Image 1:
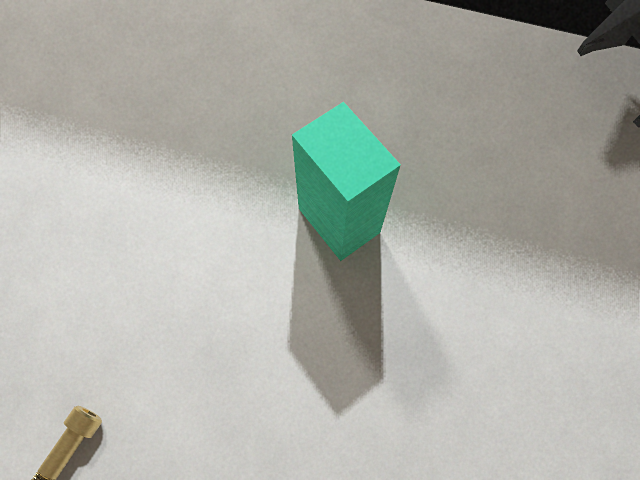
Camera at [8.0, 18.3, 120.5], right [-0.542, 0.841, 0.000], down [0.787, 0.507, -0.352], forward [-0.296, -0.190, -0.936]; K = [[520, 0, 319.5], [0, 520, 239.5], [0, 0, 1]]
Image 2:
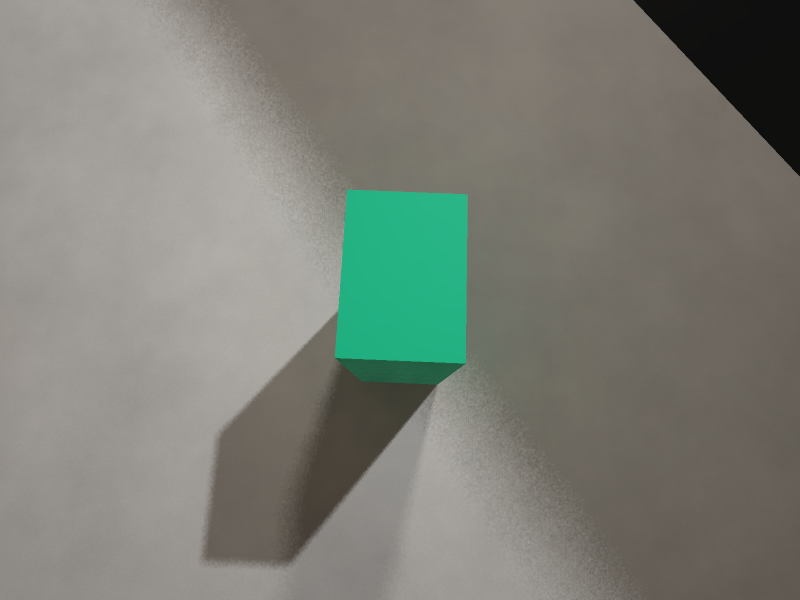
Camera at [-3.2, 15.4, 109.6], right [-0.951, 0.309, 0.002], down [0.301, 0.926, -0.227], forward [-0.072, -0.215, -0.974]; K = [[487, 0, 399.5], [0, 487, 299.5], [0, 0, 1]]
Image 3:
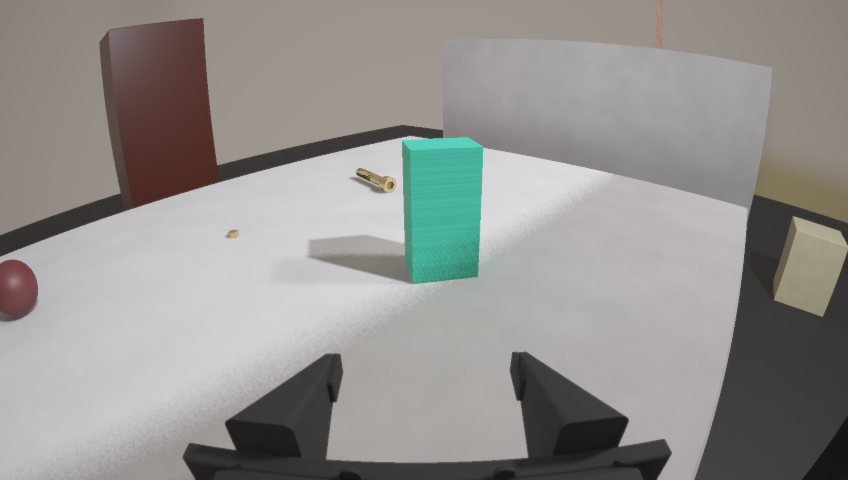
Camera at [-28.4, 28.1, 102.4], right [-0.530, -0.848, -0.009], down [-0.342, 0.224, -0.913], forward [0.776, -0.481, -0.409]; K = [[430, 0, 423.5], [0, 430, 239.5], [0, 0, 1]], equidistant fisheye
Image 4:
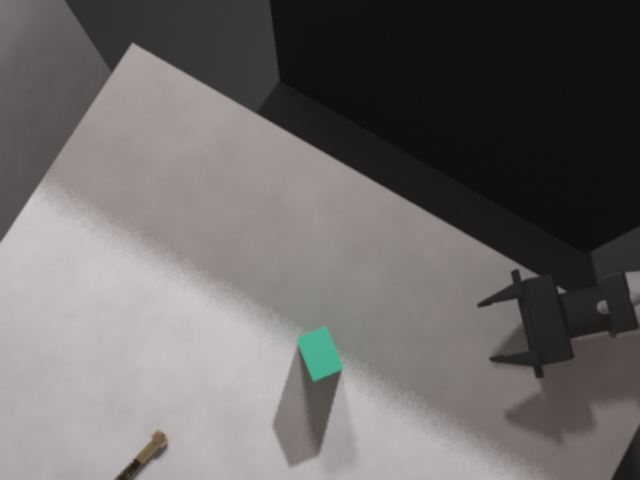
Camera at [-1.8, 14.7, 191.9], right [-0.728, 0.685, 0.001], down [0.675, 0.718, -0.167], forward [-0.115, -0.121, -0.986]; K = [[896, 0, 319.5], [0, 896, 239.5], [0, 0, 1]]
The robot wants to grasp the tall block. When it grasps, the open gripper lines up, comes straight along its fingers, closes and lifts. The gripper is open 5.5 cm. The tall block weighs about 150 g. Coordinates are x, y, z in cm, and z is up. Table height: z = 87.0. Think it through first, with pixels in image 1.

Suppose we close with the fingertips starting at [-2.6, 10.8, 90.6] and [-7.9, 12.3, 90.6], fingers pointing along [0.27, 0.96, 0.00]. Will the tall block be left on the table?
Open fingertips: [309, 213] and [373, 162]
Their height above the table: 3.6 cm
Way in: clear.
The fingers overlap it by 2.0 cm from their tips.
Width at the pads: 3.5 cm
Once gripped, the pads press on it about 5° from head-on.
Weight: about 150 g
Center of mass: [341, 190]
The pads can hold that.
Answer: No.
